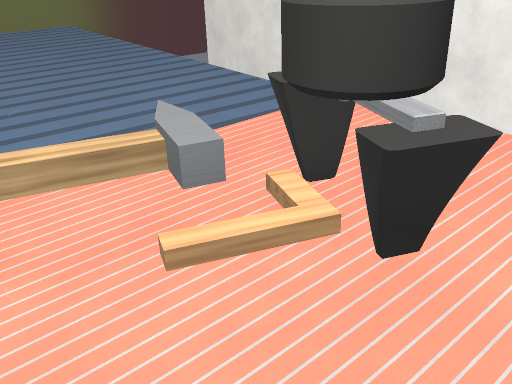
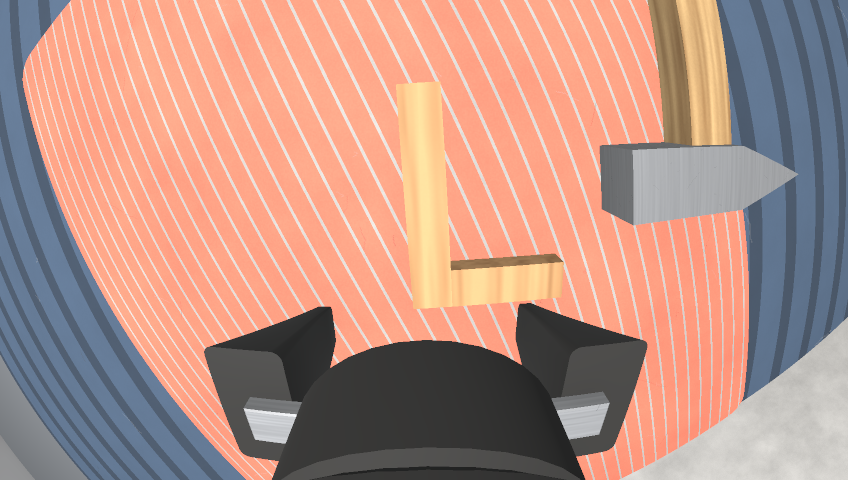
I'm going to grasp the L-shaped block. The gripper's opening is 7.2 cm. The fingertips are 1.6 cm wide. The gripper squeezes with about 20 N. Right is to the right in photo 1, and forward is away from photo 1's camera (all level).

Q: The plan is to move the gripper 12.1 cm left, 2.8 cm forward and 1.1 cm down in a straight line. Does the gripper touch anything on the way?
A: Yes
